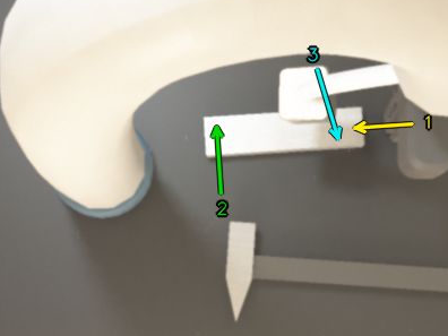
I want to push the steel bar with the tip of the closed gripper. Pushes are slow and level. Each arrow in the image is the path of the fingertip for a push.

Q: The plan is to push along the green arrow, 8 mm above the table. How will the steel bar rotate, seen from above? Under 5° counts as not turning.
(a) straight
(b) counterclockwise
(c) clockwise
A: c
